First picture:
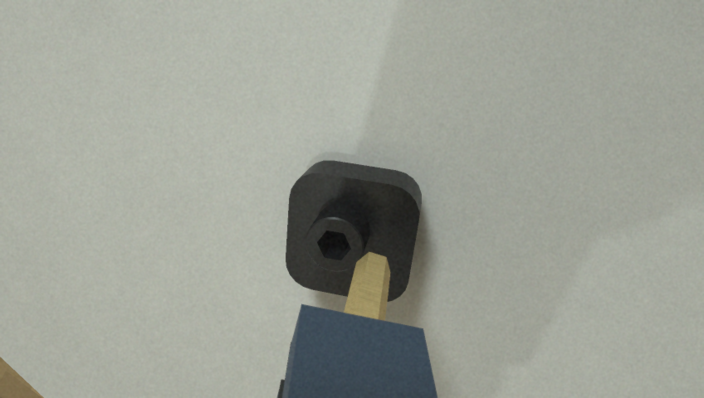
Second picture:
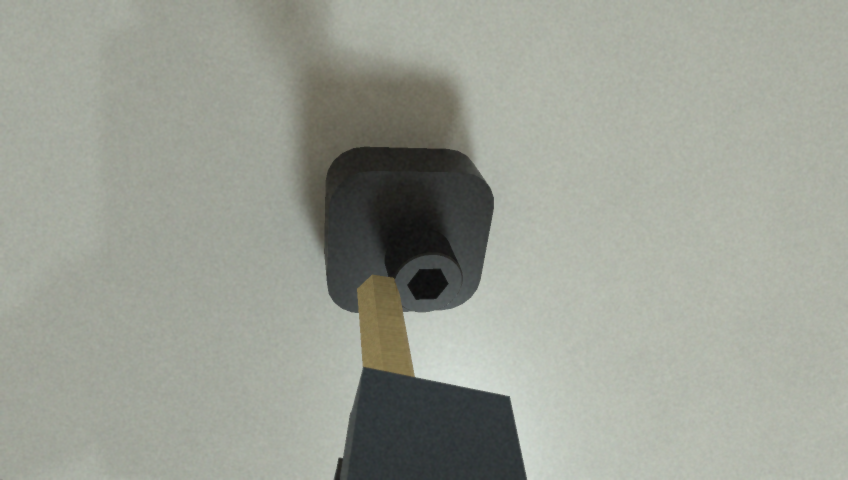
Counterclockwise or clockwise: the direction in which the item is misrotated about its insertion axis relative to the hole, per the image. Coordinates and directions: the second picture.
clockwise

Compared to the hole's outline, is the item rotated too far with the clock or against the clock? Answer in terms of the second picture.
with

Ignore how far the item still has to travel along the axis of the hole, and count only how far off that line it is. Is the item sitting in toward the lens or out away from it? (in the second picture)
in

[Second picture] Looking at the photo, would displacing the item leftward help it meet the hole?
No

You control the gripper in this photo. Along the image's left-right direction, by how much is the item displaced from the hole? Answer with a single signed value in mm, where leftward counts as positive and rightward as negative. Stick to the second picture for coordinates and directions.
+10.3 mm

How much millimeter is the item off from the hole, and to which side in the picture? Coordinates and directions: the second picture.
10.3 mm to the left

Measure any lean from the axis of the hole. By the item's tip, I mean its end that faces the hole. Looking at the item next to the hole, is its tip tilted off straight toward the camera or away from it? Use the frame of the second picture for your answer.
Its tip is tilted off away from the camera.

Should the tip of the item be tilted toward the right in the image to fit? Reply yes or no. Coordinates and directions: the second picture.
no
